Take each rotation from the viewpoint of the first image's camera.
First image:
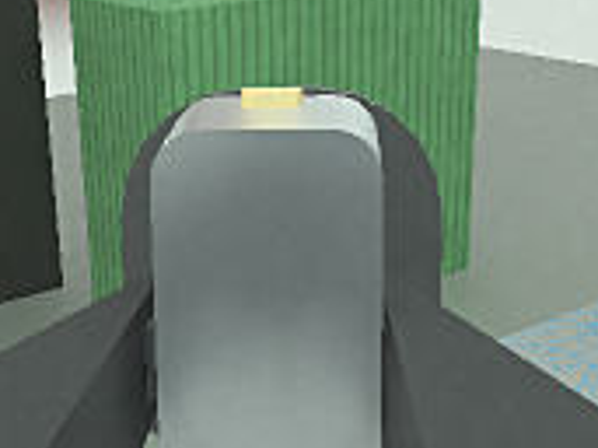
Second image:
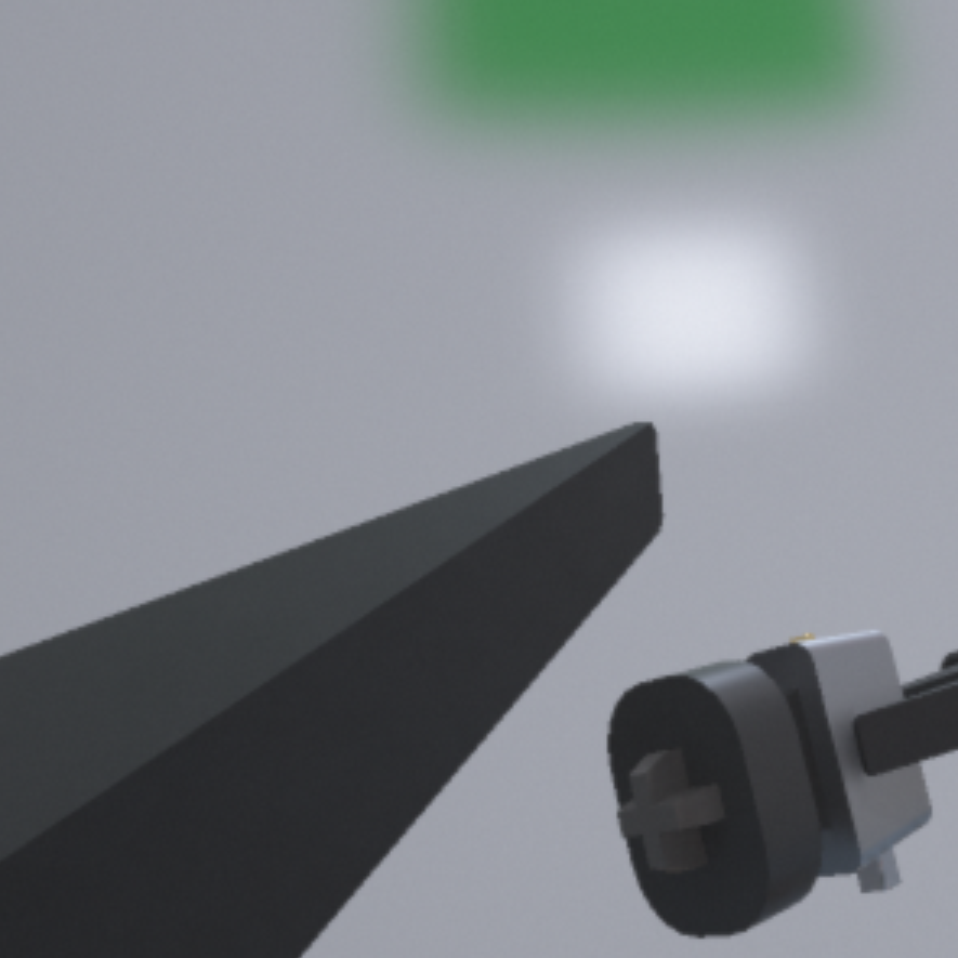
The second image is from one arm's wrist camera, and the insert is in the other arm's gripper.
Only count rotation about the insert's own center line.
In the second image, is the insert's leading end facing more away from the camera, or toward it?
Toward

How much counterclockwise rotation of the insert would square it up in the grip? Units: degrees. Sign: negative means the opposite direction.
0
